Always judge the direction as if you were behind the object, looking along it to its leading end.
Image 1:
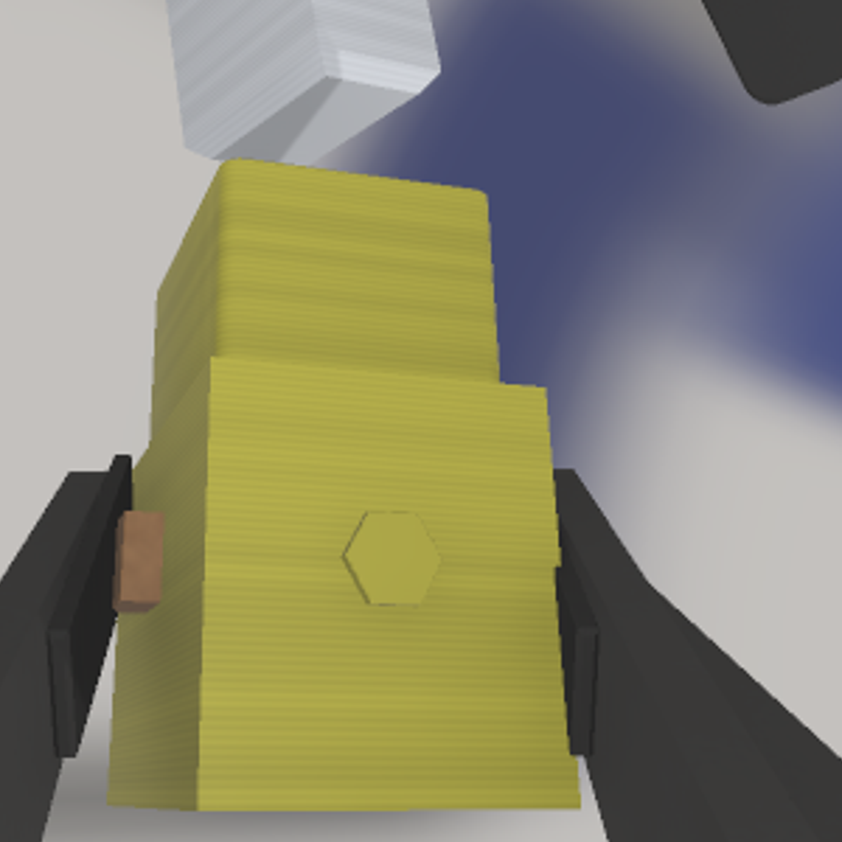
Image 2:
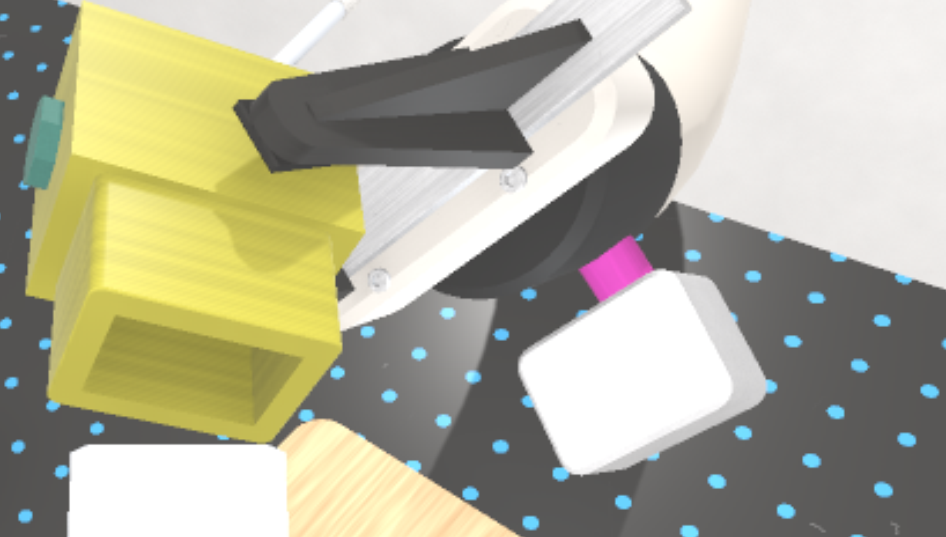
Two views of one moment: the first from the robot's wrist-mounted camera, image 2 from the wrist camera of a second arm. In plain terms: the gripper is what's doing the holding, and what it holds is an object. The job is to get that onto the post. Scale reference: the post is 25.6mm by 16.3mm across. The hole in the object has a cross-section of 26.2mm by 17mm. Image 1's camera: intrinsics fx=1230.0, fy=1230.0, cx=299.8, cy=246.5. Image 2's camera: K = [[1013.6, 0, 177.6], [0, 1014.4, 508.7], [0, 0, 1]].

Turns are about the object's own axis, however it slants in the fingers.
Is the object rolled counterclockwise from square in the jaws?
no
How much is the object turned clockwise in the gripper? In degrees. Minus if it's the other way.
17
